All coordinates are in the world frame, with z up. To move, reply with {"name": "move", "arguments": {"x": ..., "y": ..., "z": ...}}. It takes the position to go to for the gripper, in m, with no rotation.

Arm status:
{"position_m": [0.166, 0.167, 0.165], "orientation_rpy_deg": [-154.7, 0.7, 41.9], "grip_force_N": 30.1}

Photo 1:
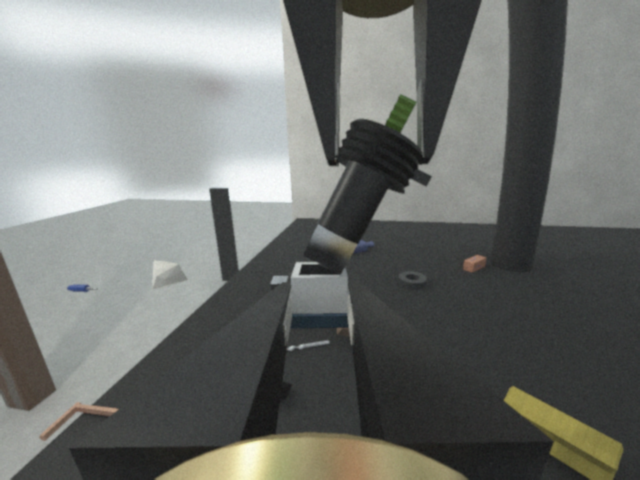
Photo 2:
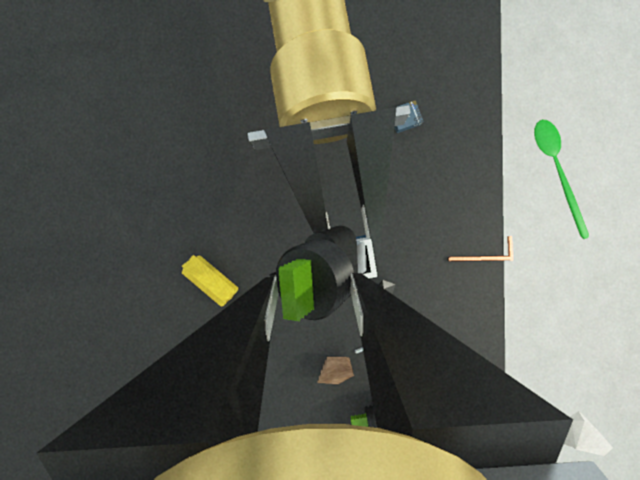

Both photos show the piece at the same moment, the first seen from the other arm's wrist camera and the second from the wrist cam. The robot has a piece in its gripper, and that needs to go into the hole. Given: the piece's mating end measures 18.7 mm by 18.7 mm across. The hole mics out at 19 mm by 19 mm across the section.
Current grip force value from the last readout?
30.1 N
